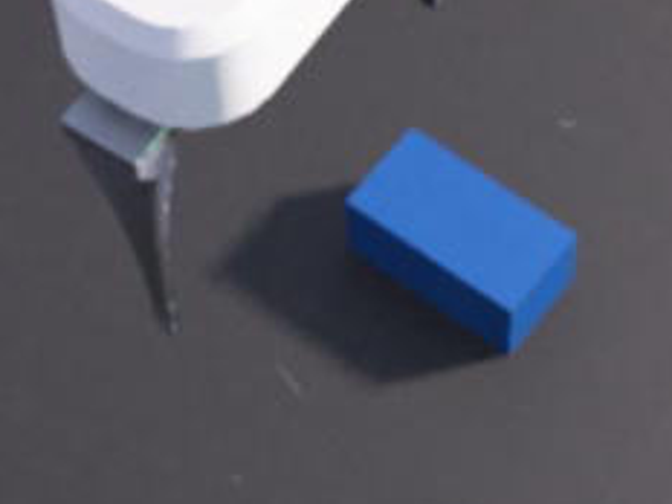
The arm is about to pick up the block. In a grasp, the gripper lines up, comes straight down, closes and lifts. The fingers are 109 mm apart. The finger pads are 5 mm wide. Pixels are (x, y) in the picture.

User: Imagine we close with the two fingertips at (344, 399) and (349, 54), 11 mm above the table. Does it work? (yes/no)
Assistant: no
